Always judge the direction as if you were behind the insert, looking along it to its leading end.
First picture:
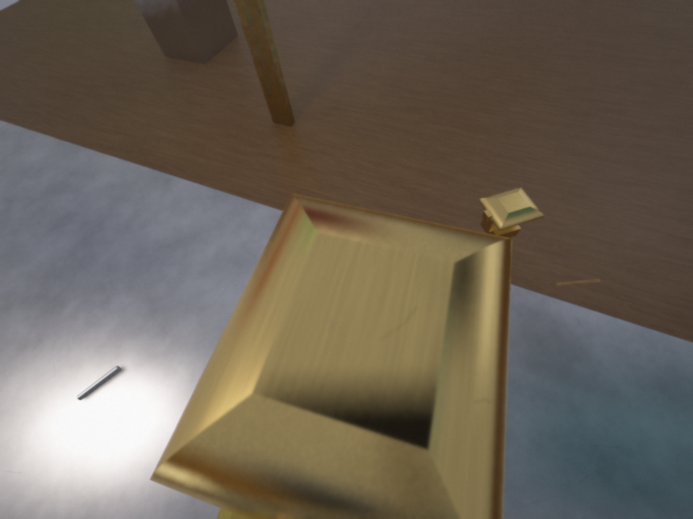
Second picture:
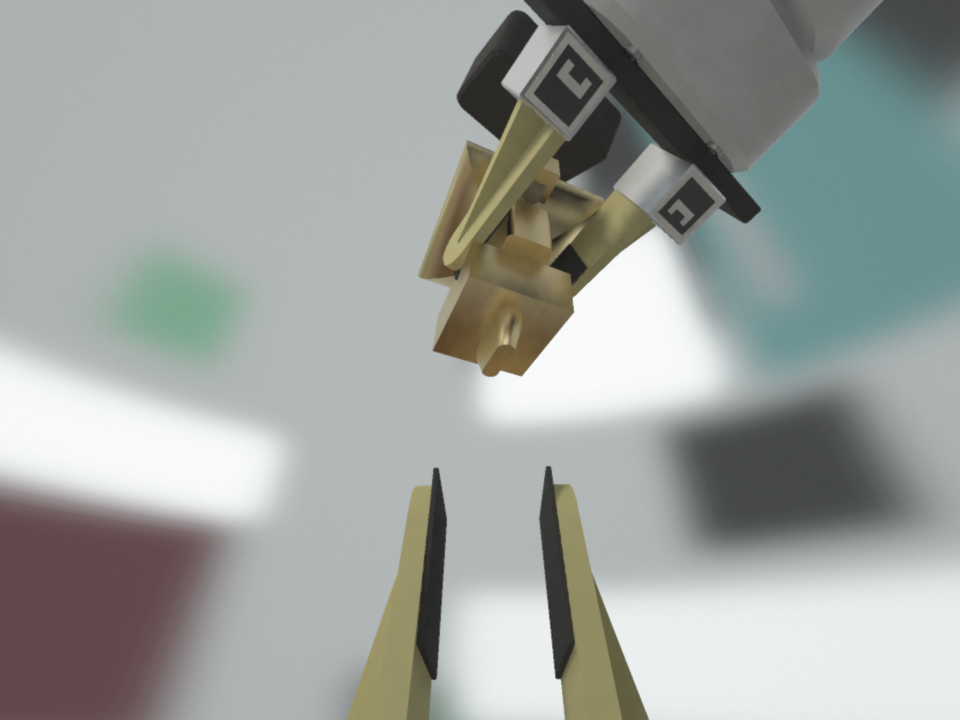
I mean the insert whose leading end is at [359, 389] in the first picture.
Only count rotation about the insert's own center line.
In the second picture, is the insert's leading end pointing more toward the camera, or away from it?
Toward

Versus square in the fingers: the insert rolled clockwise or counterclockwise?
Clockwise
